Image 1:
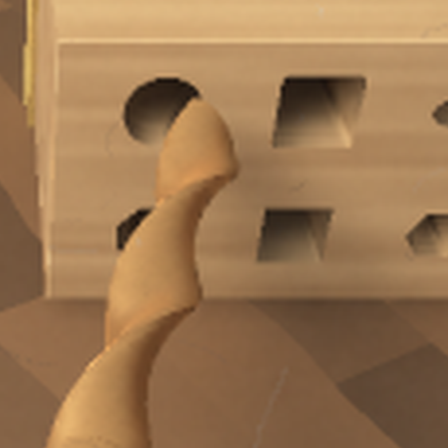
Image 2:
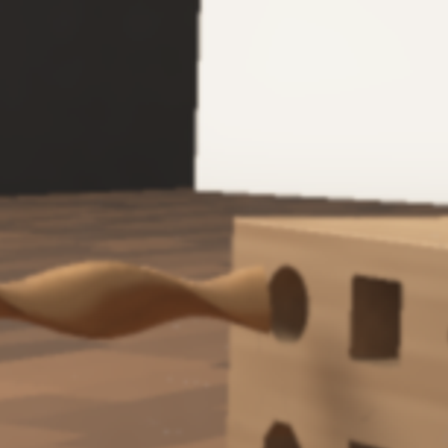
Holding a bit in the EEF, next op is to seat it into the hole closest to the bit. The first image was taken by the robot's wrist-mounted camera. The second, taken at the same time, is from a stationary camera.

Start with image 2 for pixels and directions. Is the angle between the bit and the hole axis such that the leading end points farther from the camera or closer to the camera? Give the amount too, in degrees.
Closer, 18°
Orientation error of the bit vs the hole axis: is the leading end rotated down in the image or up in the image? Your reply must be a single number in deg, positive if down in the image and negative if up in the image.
+1
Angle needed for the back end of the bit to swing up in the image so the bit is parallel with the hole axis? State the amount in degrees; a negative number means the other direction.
-1
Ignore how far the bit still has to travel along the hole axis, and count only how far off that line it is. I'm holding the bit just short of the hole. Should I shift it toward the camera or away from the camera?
I should shift it away from the camera.
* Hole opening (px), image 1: [163, 113]
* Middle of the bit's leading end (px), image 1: [210, 130]
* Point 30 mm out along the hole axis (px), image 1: [191, 245]
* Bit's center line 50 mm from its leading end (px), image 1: [123, 383]
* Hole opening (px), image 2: [286, 305]
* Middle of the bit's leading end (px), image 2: [264, 299]
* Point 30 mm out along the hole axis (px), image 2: [94, 310]
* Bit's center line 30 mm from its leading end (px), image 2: [43, 301]
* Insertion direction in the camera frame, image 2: [0.88, -0.03, 0.47]
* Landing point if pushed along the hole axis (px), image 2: [308, 298]
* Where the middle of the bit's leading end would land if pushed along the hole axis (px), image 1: [203, 103]
